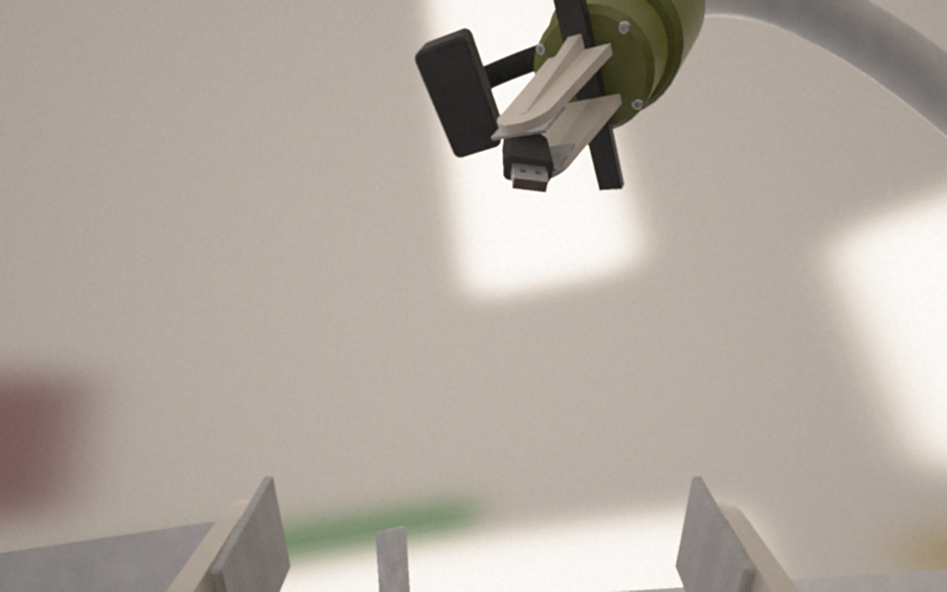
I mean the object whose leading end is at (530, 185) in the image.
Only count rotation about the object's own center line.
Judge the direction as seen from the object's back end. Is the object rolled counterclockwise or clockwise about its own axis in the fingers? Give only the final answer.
counterclockwise

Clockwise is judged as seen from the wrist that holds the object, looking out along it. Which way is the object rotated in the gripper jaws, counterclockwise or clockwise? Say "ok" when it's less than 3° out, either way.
counterclockwise
